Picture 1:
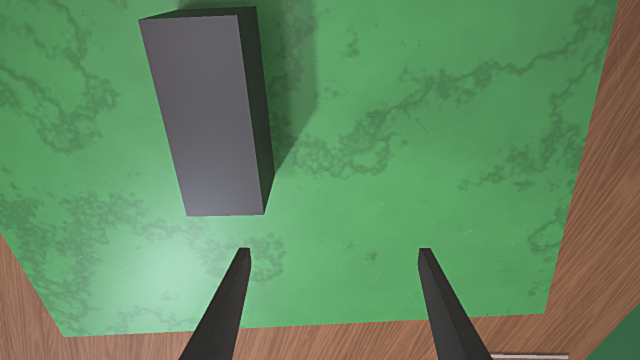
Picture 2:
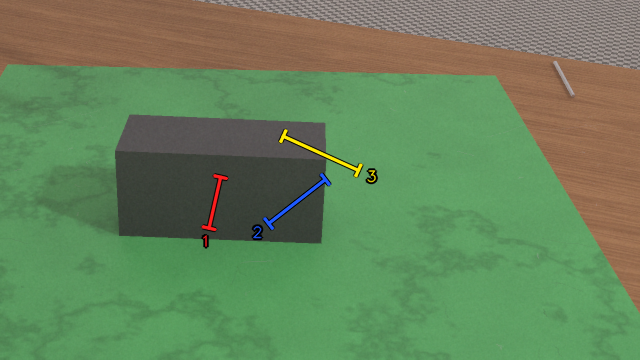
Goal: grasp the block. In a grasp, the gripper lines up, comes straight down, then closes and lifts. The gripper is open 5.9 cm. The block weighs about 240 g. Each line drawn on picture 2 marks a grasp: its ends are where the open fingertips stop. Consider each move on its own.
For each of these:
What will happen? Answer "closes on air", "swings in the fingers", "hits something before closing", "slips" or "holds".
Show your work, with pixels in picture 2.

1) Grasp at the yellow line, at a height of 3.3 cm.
Open fingertips: (283, 136) and (358, 170)
Way in: clear.
The fingers overlap it by 1.9 cm from their tips.
They meet a corner or a slope.
That's too steep for friction to hold.
Answer: slips

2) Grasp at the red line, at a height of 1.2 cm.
Open fingertips: (209, 228) and (220, 177)
Way in: clear.
The fingers overlap it by 4.0 cm from their tips.
Width at the pads: 4.6 cm
Once gripped, the pads press on it head-on.
Weight: about 240 g
Center of mass: (224, 178), 0.5 cm horizontally from the middle of where it's gripped
The pads can hold that.
Answer: holds
